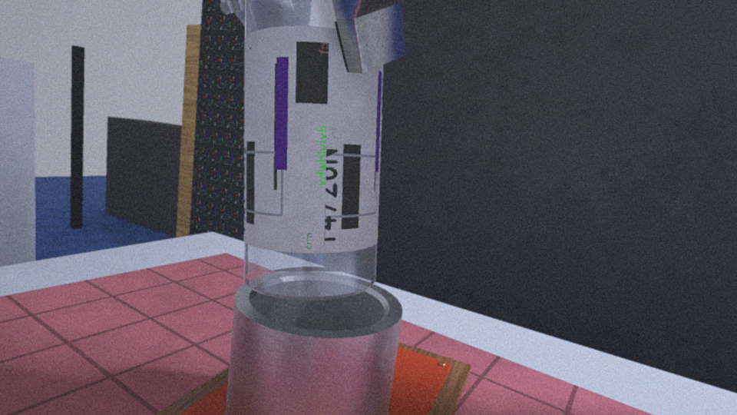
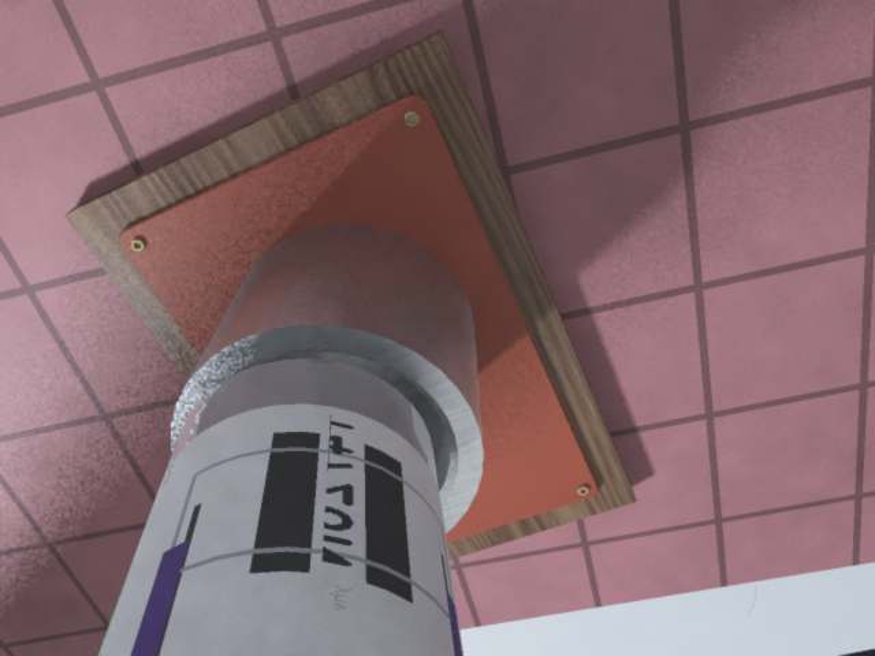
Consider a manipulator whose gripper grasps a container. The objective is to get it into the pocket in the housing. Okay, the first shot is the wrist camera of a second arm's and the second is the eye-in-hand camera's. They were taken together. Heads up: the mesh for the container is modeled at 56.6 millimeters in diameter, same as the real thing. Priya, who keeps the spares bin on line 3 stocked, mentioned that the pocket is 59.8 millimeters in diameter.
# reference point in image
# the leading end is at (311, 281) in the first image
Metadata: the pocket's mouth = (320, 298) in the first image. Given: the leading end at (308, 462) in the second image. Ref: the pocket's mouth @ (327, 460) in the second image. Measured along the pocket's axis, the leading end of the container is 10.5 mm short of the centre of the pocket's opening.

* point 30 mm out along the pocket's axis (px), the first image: (327, 235)
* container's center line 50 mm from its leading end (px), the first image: (313, 166)
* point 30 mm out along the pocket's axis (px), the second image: (307, 554)
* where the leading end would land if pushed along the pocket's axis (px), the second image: (315, 433)
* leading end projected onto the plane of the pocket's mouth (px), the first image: (308, 303)
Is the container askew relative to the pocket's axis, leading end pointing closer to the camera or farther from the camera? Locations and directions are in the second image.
farther
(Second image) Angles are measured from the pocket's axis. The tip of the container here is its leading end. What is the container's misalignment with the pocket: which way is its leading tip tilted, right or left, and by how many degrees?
Left, 5 degrees
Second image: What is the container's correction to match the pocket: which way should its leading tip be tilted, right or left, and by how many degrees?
Right, 5 degrees
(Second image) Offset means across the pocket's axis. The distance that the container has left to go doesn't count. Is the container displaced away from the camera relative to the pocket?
No
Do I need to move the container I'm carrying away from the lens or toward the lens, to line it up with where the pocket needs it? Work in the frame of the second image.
I need to move it away from the lens.
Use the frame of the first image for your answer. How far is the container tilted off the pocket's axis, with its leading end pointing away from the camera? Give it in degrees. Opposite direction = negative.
-4
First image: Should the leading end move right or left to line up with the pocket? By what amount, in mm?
right, 5.0 mm
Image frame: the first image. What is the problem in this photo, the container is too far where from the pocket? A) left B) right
A
